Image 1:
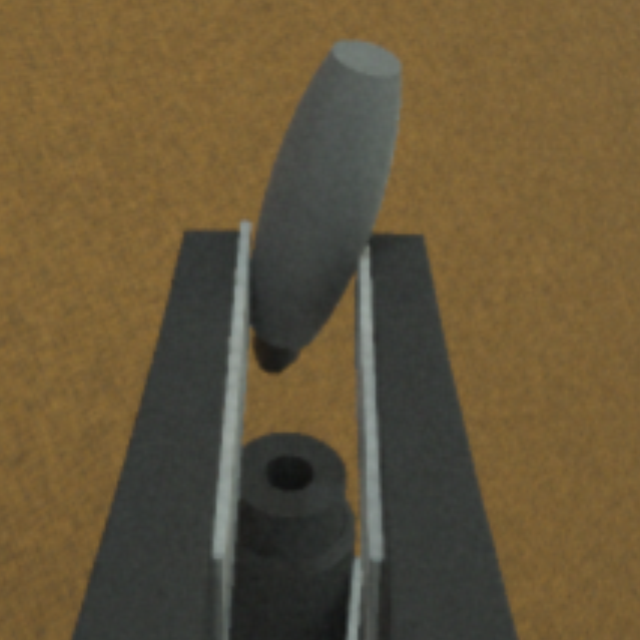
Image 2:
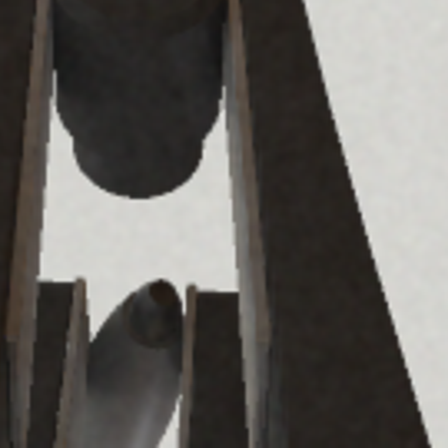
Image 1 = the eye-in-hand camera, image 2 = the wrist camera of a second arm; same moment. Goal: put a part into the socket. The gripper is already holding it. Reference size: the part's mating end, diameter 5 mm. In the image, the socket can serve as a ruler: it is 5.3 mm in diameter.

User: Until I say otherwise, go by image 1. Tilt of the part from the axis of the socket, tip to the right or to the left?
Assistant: left
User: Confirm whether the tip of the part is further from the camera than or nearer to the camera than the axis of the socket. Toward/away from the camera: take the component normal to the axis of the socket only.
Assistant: nearer
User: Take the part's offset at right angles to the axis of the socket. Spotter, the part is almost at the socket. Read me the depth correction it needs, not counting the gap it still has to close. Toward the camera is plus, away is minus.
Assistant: -3.9 mm
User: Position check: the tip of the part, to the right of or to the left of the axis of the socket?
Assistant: left
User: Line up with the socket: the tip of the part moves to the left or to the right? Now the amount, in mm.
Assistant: 2.7 mm right
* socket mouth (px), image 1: (289, 473)
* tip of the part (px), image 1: (270, 364)
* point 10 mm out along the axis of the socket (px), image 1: (294, 398)
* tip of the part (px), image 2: (162, 292)
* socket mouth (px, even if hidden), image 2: (137, 143)
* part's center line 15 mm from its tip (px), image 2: (133, 371)
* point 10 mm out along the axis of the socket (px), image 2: (137, 210)
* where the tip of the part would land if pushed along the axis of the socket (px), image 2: (164, 179)
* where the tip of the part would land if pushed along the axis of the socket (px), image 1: (261, 498)
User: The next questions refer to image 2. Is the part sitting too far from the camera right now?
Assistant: No
